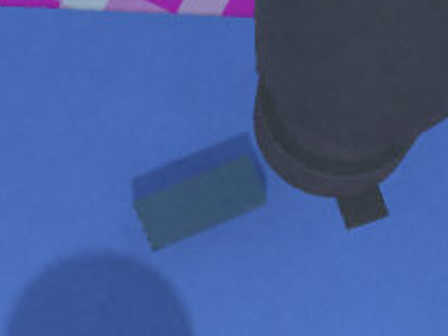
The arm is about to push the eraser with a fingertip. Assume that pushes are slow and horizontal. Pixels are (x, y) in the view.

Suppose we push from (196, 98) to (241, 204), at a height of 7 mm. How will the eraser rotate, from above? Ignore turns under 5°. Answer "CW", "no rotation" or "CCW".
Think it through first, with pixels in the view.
In the view, it goes mostly down.
The center of mass is at (199, 203).
The push's line passes right of the center of mass.
Pushing down, right of the center of mass, turns it clockwise.
Answer: CW
